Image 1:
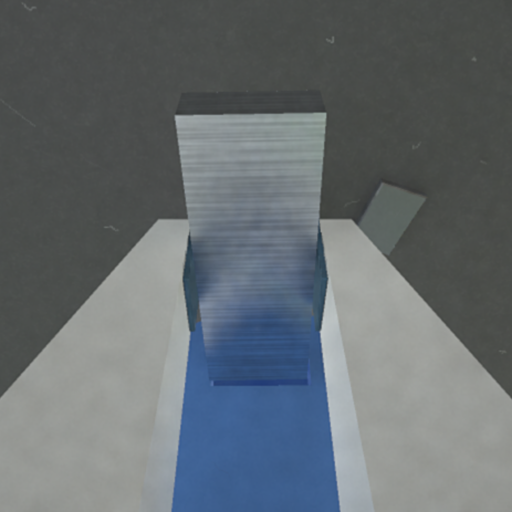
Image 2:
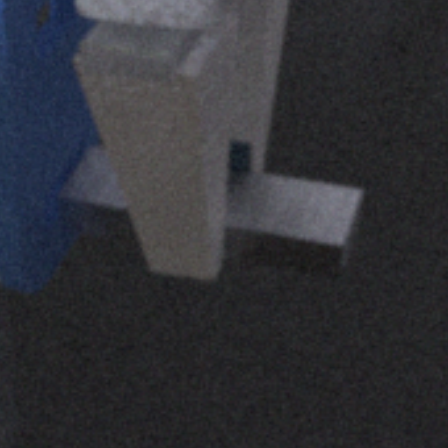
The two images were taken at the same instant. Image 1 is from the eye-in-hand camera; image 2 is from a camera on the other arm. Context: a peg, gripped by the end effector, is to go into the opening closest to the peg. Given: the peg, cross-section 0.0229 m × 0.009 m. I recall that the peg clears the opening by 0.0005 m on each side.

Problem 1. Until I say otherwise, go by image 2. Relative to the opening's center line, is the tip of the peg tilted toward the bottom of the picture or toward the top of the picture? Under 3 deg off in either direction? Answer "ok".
ok
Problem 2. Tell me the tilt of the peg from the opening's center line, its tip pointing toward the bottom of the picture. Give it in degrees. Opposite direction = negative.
1
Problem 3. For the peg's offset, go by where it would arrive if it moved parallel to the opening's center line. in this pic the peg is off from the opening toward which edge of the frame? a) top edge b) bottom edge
a
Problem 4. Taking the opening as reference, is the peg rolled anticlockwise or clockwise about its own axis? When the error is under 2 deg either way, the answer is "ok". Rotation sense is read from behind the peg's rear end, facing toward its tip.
ok
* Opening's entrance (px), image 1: (261,368)
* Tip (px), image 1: (257,364)
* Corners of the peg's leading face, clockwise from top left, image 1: (211,350), (304,348), (307,379), (209,380)
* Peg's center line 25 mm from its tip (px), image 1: (255,288)
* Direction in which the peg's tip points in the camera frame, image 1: [0.01, 0.78, 0.63]
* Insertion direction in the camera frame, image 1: [-0.01, 0.79, 0.62]
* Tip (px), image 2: (75,187)
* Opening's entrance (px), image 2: (64,188)
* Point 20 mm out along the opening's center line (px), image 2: (146,204)
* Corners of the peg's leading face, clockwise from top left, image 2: (91,146), (92,178), (58,229), (56,196)
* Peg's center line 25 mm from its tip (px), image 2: (178,204)
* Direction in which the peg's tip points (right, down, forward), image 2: [-0.97, -0.17, 0.17]
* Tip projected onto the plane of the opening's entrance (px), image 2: (65,185)
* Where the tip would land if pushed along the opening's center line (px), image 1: (257,370)
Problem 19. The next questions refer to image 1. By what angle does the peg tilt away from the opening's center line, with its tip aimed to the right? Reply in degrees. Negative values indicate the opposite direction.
1
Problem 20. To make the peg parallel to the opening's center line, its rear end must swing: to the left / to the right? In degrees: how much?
1 deg right
